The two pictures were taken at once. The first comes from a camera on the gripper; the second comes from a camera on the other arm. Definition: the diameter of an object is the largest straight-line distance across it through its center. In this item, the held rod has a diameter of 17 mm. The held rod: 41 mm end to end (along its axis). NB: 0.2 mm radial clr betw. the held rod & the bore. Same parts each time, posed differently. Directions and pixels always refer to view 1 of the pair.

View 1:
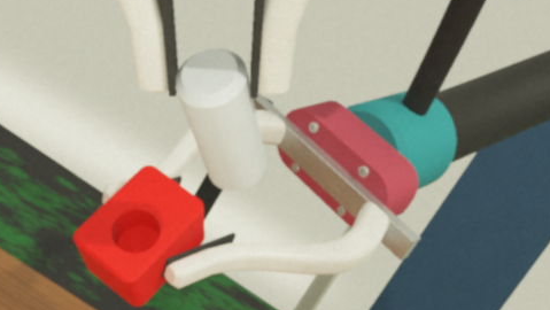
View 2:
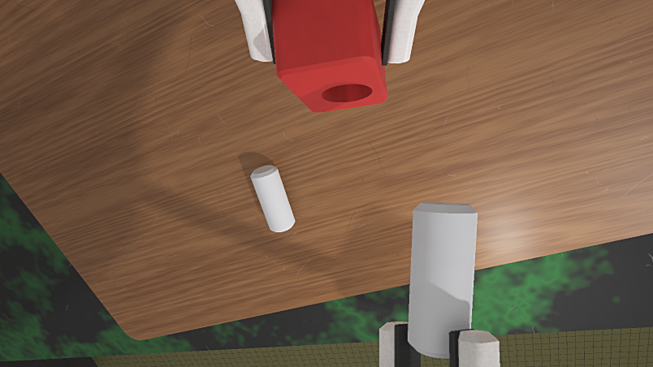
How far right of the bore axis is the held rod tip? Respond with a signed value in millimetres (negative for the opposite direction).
34

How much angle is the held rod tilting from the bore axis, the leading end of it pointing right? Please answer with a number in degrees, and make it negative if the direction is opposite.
11

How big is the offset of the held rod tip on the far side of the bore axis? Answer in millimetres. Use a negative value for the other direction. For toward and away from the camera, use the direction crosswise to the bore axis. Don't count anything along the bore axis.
-6
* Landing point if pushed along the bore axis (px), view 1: (234, 235)
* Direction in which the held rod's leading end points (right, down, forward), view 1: [0.18, 0.36, 0.91]
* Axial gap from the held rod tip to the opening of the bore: 42 mm

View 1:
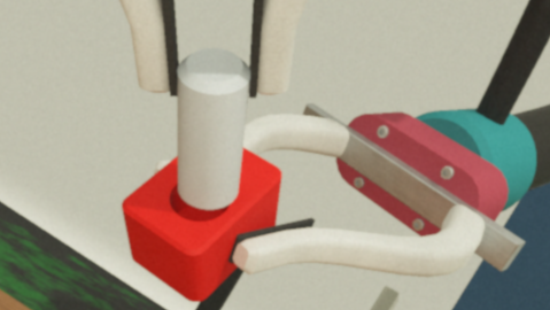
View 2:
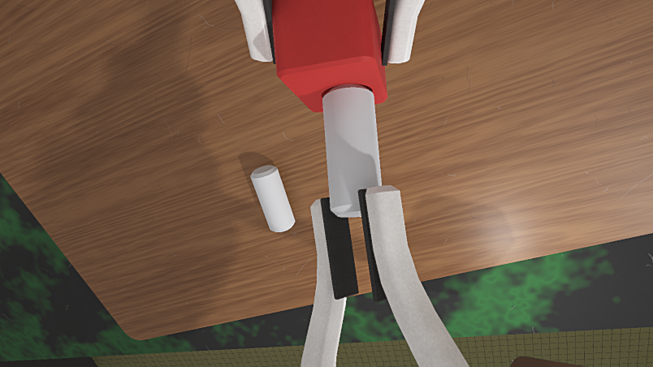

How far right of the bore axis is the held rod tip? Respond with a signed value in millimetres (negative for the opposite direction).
2

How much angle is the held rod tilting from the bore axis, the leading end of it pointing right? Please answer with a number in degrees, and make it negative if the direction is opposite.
-3

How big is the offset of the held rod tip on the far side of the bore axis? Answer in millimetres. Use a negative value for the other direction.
1

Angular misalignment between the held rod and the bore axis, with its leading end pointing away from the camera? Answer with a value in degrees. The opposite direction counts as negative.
-3
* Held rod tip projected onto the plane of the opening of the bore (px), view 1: (207, 194)
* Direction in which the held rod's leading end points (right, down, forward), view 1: [-0.06, 0.59, 0.81]
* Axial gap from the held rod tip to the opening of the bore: 1 mm
